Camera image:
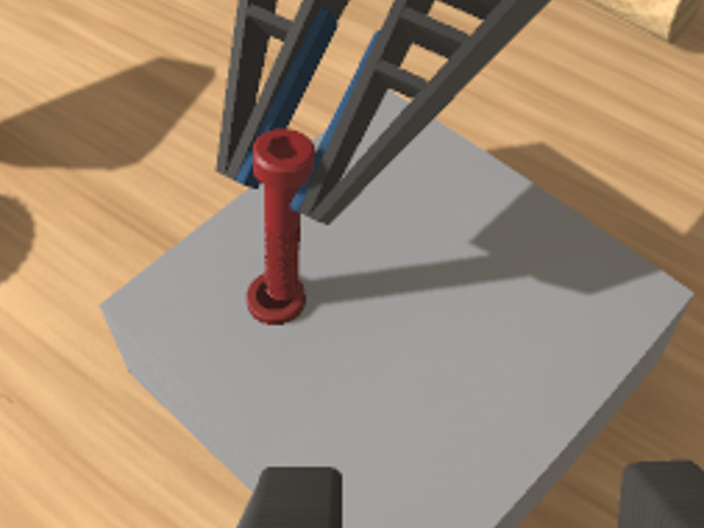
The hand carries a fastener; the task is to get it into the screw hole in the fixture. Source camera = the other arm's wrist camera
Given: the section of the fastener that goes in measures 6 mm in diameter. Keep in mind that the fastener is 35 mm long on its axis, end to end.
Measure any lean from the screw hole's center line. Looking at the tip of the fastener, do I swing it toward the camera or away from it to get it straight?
Away
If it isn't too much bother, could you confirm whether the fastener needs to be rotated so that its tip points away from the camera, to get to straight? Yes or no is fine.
Yes
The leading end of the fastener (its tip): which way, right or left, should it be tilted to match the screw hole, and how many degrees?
Right, 5°
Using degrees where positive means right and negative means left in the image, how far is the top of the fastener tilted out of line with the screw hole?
5°
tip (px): (281, 287)
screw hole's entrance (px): (275, 293)
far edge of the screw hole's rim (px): (273, 278)
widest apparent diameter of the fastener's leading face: 33 px
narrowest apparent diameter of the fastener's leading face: 26 px
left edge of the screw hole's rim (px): (255, 296)
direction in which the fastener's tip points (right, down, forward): [-0.06, 0.61, 0.79]
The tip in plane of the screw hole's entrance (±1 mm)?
yes
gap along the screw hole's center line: 0.1 cm
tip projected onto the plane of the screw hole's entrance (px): (282, 289)
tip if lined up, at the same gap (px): (274, 291)
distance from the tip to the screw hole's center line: 0.1 cm
